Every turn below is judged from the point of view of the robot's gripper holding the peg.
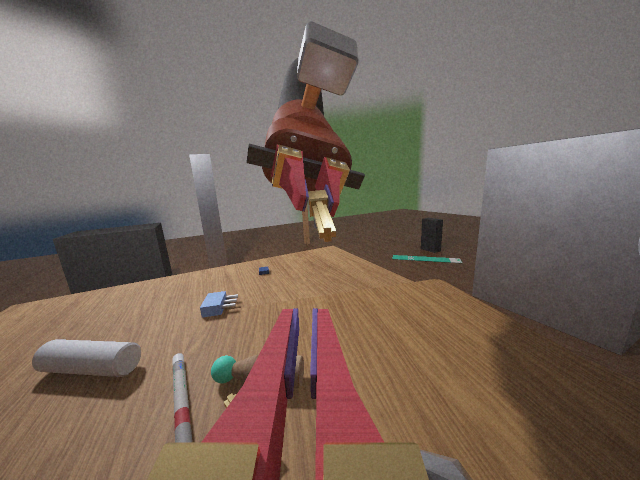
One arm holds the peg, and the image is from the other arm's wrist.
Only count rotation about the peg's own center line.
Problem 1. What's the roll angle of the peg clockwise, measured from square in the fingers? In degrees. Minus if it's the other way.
+19
